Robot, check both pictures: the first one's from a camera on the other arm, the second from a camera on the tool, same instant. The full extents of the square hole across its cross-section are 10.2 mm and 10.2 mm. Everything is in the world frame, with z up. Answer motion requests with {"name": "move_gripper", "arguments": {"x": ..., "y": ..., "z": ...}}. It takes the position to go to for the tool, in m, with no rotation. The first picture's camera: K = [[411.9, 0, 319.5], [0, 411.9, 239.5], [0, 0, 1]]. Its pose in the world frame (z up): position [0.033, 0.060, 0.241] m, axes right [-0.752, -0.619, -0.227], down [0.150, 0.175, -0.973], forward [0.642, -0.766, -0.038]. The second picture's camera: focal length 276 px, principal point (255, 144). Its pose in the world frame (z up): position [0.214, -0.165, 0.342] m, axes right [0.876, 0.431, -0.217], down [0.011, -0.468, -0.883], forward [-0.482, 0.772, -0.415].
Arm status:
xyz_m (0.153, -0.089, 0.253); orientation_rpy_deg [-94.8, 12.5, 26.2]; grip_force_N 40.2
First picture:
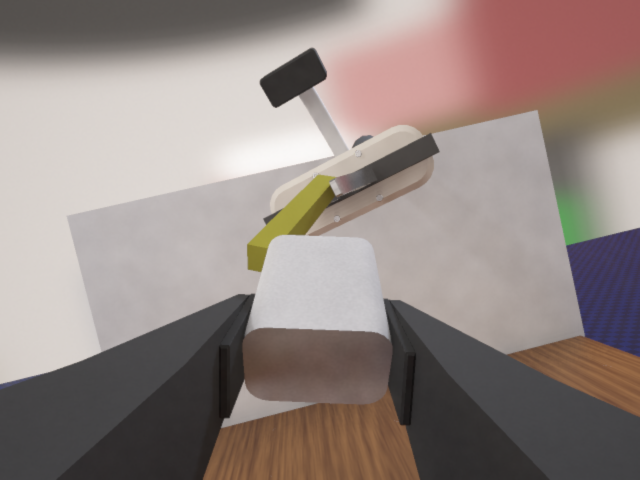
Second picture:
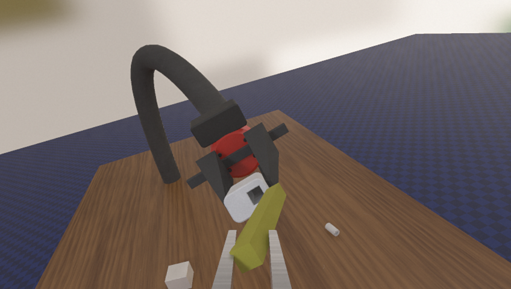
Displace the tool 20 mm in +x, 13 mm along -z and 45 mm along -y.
{"name": "move_gripper", "arguments": {"x": 0.173, "y": -0.134, "z": 0.240}}
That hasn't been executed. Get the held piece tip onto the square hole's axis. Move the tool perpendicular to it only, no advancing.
{"name": "move_gripper", "arguments": {"x": 0.141, "y": -0.096, "z": 0.253}}
